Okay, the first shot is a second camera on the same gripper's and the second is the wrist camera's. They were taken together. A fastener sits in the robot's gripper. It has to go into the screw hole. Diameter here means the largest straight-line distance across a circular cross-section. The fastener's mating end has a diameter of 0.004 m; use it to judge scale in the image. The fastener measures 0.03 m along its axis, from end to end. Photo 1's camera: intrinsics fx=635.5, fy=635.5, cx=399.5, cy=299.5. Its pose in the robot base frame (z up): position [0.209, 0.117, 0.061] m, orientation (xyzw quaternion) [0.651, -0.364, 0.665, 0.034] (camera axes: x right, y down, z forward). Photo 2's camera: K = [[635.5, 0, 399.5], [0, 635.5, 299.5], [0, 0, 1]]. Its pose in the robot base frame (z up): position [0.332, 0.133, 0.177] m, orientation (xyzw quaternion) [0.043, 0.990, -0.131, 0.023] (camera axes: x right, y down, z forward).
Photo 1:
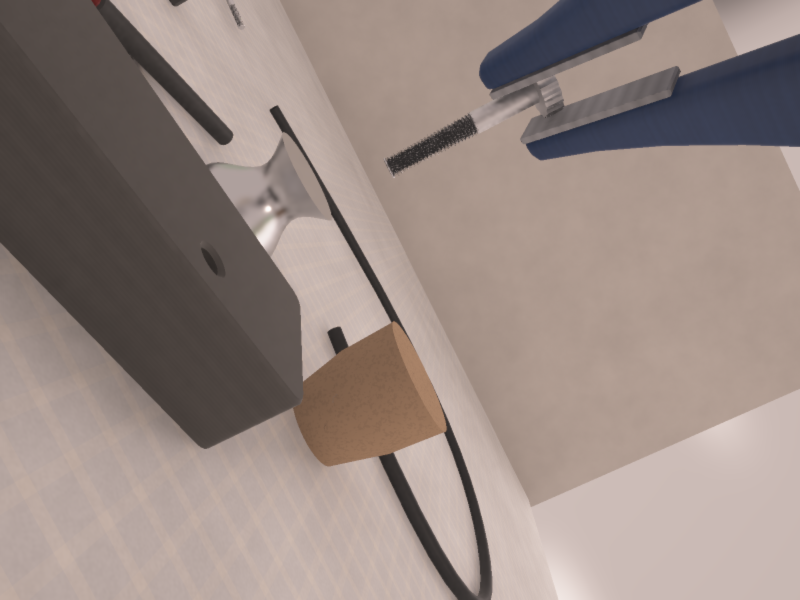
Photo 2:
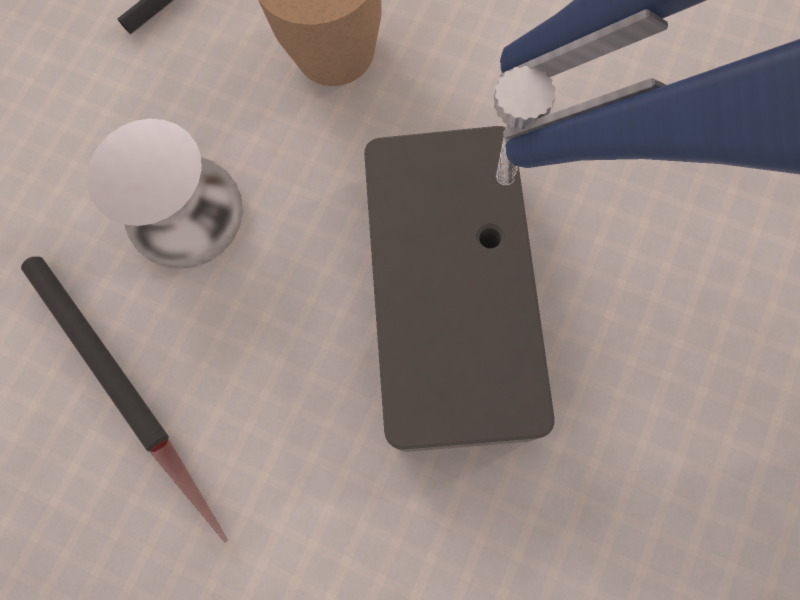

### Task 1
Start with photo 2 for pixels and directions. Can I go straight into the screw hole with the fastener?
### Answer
Yes. It's lined up and straight, so guide it straight in.
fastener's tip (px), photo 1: (388, 168)
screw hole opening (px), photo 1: (213, 259)
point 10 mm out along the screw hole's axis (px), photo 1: (261, 233)
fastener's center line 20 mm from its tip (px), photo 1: (493, 112)
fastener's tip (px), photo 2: (505, 176)
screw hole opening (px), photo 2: (490, 237)
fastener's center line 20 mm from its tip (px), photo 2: (517, 126)
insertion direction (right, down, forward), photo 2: [0.06, 0.26, 0.96]
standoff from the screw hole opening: 35.1 mm
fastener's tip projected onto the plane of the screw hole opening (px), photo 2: (491, 237)
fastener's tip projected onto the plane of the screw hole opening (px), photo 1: (212, 259)
